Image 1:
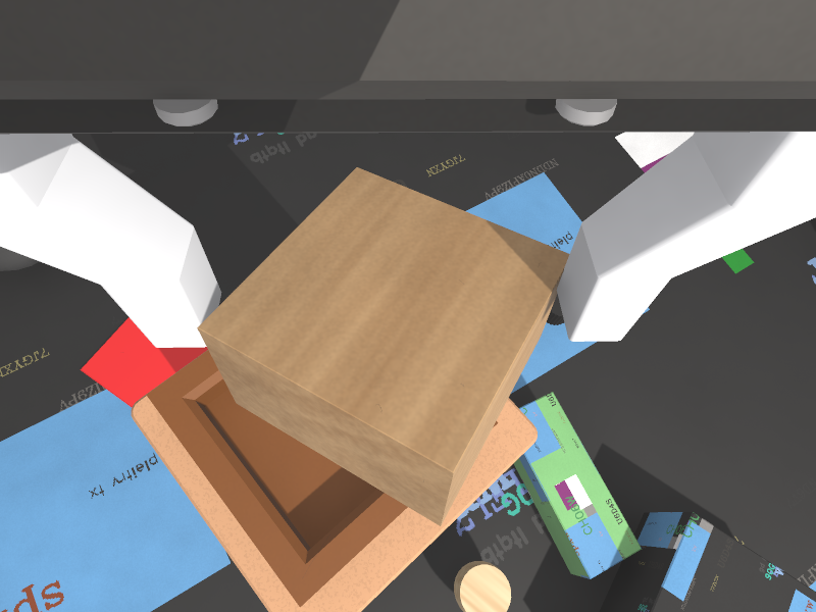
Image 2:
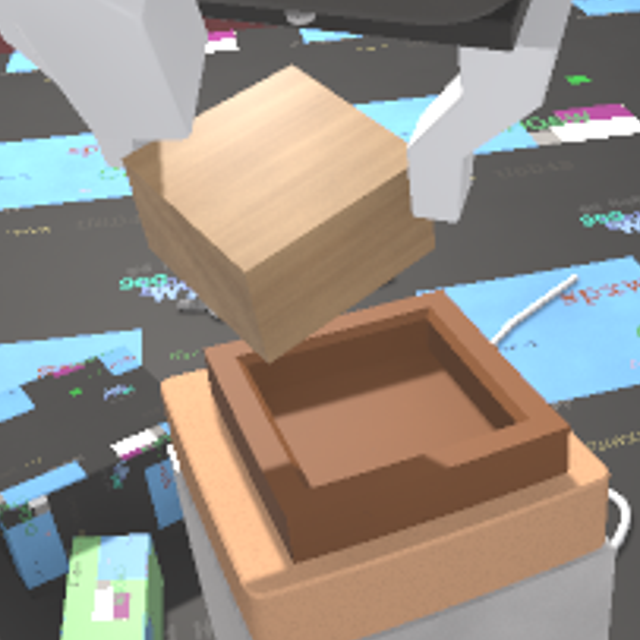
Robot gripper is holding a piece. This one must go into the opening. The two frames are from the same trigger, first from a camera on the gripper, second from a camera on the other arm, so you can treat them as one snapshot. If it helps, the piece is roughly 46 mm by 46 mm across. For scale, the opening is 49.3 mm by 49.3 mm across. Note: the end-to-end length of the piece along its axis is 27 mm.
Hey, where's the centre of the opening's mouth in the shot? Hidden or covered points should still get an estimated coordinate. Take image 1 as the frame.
(324, 409)
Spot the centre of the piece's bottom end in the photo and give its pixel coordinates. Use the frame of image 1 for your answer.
(395, 368)
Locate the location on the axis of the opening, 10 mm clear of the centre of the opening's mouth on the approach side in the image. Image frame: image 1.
(321, 401)
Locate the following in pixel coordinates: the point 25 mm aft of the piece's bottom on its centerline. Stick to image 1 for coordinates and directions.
(395, 295)
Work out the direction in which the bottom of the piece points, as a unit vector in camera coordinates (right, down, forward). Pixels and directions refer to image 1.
[-0.02, 0.59, 0.80]
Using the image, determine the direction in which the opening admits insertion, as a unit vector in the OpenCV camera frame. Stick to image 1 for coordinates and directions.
[-0.07, 0.36, 0.93]
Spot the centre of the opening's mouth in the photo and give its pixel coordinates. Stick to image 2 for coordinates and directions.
(374, 388)
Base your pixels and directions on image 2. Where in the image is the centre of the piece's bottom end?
(288, 249)
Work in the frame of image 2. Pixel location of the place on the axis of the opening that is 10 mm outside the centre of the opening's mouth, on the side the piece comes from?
(371, 354)
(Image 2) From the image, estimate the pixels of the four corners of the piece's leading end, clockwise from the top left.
(149, 248), (306, 154), (435, 248), (268, 364)
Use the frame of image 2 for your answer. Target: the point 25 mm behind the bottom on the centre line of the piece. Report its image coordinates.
(271, 164)
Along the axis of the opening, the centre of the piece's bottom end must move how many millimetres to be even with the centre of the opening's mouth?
36.4 mm
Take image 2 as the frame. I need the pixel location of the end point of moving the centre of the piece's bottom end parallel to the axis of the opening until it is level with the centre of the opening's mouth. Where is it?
(303, 381)
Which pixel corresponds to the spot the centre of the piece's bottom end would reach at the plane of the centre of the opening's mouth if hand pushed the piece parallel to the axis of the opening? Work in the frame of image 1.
(389, 402)
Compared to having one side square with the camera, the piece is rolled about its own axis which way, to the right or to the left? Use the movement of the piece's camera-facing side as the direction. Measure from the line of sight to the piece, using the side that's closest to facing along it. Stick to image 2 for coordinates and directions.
right
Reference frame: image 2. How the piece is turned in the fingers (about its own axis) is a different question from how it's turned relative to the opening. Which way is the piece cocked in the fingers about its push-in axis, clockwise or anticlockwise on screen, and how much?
clockwise, 32°
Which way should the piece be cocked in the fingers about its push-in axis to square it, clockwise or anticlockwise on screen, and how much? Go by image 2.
anticlockwise, 32°
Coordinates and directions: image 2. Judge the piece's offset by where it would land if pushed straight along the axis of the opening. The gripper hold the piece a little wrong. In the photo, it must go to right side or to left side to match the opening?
Right side
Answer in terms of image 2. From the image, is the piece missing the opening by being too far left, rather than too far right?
Yes
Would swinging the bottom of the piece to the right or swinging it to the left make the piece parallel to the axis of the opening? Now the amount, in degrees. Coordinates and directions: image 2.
left, 4°
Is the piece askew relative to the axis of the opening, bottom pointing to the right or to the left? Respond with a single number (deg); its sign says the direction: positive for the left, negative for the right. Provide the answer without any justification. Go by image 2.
-4
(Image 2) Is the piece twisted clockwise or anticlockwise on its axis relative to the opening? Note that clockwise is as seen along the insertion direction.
anticlockwise
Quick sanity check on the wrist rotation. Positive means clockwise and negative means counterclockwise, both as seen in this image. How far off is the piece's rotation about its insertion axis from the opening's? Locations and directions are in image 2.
-18°
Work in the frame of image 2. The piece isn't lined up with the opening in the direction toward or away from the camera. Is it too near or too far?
Too far
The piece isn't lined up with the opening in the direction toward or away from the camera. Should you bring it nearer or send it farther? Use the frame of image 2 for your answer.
Nearer
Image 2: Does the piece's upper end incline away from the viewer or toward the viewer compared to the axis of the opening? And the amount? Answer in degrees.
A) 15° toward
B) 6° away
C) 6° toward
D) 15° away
A
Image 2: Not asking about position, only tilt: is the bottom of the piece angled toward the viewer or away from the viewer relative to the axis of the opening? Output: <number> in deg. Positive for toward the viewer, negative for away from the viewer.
-15
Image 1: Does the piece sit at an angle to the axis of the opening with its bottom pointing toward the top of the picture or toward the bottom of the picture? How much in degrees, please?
down, 15°
